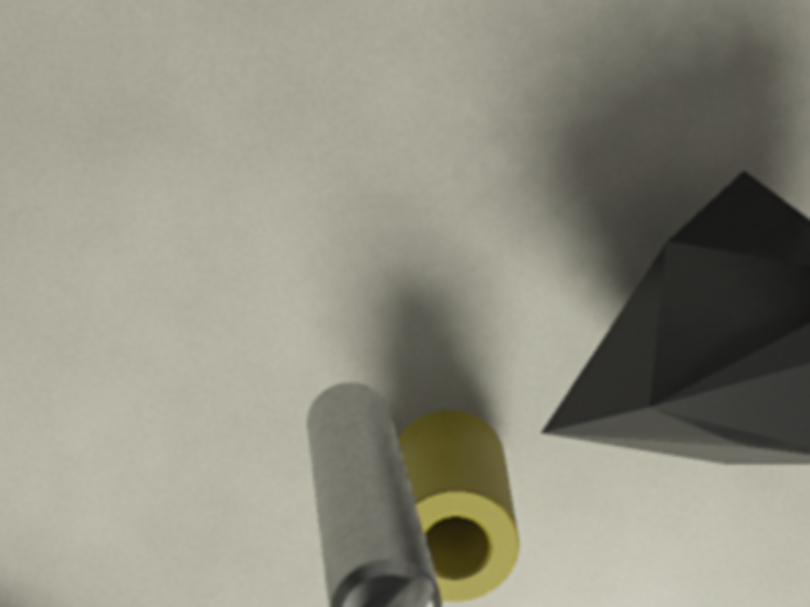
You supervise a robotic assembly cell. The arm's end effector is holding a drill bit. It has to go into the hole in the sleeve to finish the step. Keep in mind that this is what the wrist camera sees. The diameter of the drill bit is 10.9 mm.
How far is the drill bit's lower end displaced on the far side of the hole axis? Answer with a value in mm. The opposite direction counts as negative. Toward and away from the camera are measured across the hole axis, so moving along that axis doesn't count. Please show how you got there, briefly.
Leading end at (348, 418), hole at (455, 547)
Gap along the axis ≈ 34.1 mm
Pushed straight in, it lands at (355, 327)
Its miss has a component of 221.5 px toward the camera
Scale that way ≈ 5.73 px/mm
Offset = 221.5 / 5.73 = 38.7 mm
Answer: -38.7

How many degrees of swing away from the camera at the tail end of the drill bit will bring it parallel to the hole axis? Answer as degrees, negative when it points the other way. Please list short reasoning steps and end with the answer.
Leading end at (348, 418)
30 mm back along its center line: (368, 520)
If it were straight, that would be at (339, 530)
The difference has a component of 8.4 px toward the camera
At about 8.09 px/mm, that's 8.4 / 8.09 = 1.0 mm
Its tail end leans asin(1.0 / 30) = 2° that way, so its leading end points away from the camera
Answer: 2
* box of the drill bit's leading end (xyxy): [314, 387, 381, 449]
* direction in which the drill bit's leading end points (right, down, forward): [-0.15, -0.33, 0.93]
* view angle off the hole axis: 29 degrees
